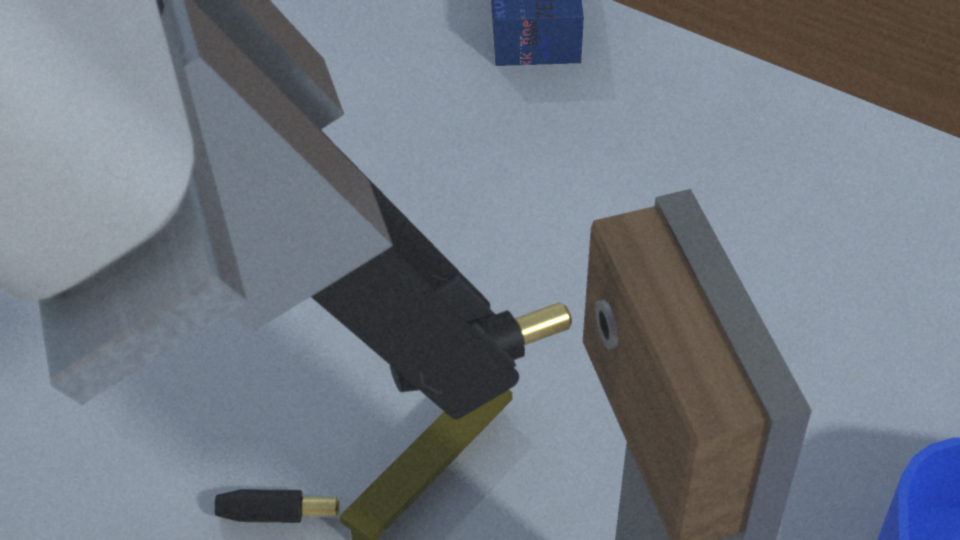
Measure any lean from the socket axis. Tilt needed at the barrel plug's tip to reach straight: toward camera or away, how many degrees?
Toward, 3°
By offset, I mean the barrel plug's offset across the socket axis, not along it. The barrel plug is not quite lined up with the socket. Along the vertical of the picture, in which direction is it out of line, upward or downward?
Upward
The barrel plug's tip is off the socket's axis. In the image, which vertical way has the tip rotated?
Up
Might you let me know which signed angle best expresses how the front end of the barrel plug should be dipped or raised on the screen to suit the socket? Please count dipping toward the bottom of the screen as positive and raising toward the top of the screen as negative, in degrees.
+6°
